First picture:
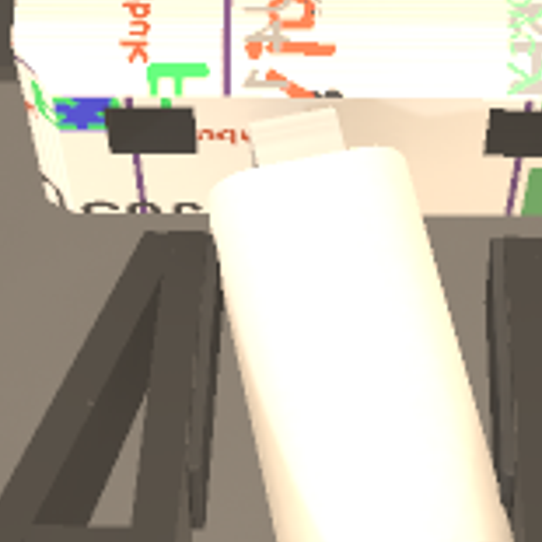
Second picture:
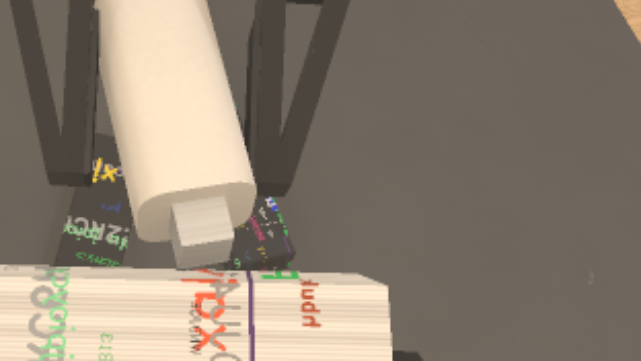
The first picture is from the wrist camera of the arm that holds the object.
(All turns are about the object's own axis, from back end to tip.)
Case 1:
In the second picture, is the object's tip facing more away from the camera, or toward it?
Toward
